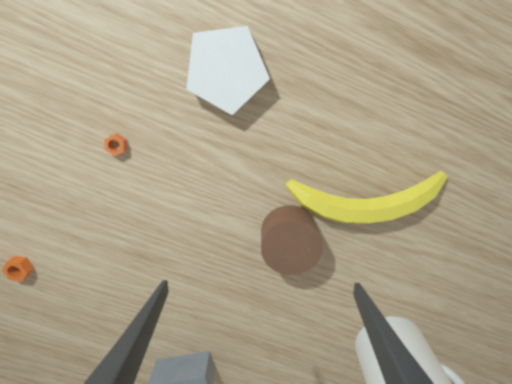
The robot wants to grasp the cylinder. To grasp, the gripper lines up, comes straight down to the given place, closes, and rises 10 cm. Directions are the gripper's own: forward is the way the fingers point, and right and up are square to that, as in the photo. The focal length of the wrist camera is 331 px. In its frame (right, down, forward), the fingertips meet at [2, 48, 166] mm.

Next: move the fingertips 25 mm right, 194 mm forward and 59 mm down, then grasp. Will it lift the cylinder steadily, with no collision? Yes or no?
Yes
